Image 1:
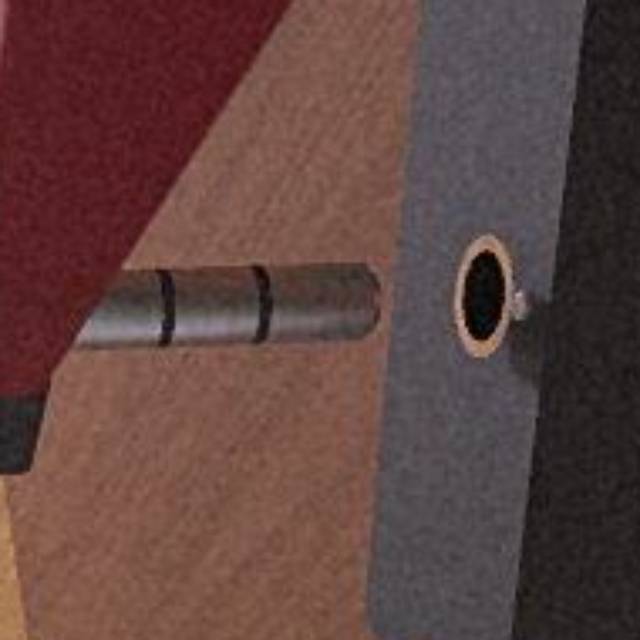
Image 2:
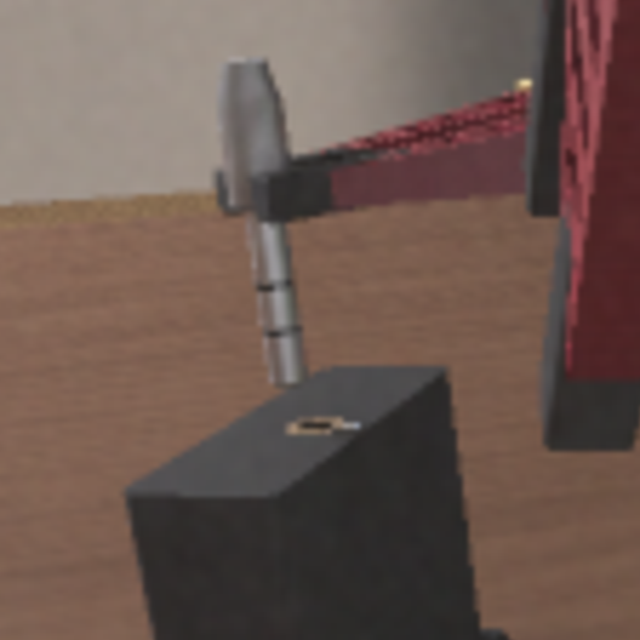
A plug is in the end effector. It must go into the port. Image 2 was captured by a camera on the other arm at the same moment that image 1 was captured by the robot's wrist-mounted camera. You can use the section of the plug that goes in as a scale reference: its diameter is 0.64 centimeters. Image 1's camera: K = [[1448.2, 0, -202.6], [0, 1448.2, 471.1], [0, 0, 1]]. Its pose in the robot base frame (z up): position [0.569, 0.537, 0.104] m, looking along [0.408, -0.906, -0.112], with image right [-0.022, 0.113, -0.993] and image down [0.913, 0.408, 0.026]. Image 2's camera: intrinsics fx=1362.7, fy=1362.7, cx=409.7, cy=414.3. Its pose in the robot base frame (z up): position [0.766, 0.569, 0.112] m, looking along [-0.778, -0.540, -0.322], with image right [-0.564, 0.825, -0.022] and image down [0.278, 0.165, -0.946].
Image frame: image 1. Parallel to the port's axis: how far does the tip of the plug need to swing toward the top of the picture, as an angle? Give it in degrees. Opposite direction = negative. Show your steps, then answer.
Tip at (370, 301)
20 mm back along its center line: (120, 309)
If it were straight, that would be at (119, 301)
The difference has a component of 8.2 px toward the bottom of the picture
At about 12.69 px/mm, that's 8.2 / 12.69 = 0.6 mm
Its rear end leans asin(0.6 / 20) = 2° that way, so its tip points toward the top of the picture
Answer: -2
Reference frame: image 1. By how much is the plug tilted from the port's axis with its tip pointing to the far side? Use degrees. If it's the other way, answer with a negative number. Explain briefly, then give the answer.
If it were straight, the plug would be seen about 69° from end-on
It's seen about 67° from end-on
Its rear end leans 69 - 67 = 2° to the near side, so its tip points to the far side
Answer: +2
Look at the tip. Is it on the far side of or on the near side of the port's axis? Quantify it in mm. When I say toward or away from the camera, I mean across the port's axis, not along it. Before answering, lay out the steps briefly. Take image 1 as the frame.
Image 1: tip at (370, 301), port at (483, 296)
Image 2: tip at (289, 383), port at (315, 425)
Let g be the gap along the axis, d the offset away from image 1's camera, and s the offset downward in image 1
s ≈ 0.4 mm
In image 1 it looks 8.1 mm out along the axis: 0.9 g + 0.43 d = 8.1
In image 2 it looks -3.1 mm across the axis (right is positive): -0.92 d - 0.4 s = -3.1
Solving: g = 7.5 mm, d = 3.2 mm
Answer: 3.2 mm to the far side
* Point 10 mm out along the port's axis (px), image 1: (354, 296)
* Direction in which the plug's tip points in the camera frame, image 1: [1.00, -0.04, 0.02]
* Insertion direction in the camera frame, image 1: [1.00, 0.00, 0.00]
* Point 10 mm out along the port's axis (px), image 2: (306, 367)
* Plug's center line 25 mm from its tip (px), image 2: (267, 233)
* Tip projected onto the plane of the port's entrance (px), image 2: (296, 427)
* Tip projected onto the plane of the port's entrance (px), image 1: (464, 301)
